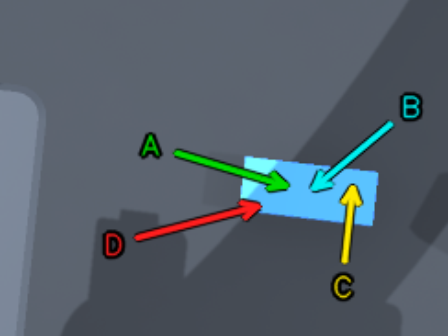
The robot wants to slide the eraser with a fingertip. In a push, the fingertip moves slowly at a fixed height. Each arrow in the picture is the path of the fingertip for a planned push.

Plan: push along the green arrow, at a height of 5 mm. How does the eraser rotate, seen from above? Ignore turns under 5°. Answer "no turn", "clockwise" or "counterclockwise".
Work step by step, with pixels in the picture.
The push goes from [176, 153] to [285, 185].
In the picture, it goes mostly right.
The center of mass is at [308, 191].
The push's line passes through the center of mass.
Pushing right, through the center of mass, slides it with almost no turn.
Answer: no turn
